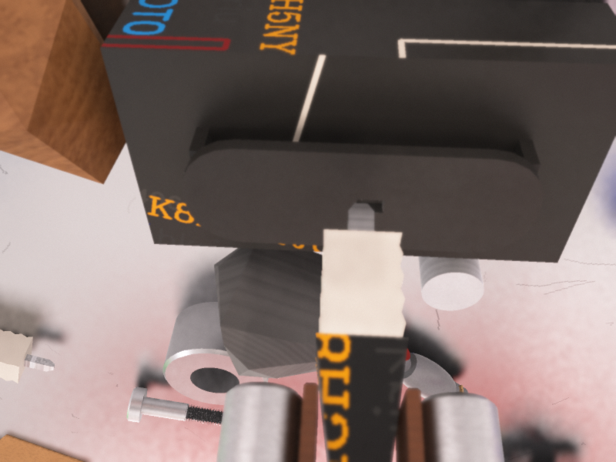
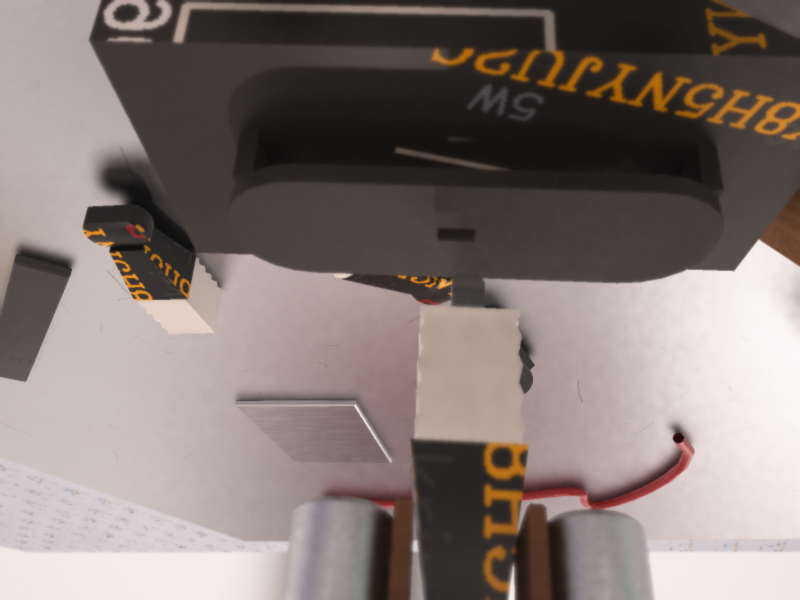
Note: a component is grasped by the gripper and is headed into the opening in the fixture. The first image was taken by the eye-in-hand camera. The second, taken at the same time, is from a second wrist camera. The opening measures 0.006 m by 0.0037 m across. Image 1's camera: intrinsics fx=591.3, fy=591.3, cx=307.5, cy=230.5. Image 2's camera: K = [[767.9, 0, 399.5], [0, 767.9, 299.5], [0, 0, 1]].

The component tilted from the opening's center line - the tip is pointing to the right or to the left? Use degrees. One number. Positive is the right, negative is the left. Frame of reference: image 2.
-0.1
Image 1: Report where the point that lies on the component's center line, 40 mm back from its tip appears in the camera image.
(359, 389)
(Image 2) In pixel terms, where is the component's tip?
(467, 274)
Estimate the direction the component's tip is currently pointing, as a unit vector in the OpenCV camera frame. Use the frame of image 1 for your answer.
[0.06, -0.81, 0.58]
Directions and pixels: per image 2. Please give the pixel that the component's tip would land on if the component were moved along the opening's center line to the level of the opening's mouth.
(468, 249)
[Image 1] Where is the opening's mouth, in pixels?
(369, 206)
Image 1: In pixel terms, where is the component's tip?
(360, 205)
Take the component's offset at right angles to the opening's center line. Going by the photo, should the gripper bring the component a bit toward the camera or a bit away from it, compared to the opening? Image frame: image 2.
A bit toward the camera, 4.7 mm.
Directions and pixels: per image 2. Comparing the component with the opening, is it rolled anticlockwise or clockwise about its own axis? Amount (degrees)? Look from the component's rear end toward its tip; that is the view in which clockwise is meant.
0.0 degrees
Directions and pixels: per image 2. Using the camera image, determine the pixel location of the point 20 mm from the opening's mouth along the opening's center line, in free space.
(453, 349)
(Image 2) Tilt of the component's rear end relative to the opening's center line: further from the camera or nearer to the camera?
Nearer
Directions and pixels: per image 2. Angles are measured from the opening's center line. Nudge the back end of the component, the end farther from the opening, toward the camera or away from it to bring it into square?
Away from it
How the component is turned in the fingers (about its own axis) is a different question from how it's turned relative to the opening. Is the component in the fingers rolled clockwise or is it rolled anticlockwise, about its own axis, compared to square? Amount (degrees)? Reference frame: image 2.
0.0 degrees
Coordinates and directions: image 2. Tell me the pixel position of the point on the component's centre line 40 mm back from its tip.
(465, 511)
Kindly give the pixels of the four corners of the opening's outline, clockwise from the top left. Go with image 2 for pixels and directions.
(437, 228), (475, 229), (473, 241), (437, 240)
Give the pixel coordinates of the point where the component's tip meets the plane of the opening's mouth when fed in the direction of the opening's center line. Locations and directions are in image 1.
(360, 190)
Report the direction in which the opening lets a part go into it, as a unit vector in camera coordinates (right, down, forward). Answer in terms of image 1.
[0.06, -0.72, 0.70]
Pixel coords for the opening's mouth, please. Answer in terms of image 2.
(456, 234)
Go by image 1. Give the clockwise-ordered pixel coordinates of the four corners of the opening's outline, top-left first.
(356, 199), (384, 200), (382, 213), (355, 212)
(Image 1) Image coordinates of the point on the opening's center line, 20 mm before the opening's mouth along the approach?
(370, 276)
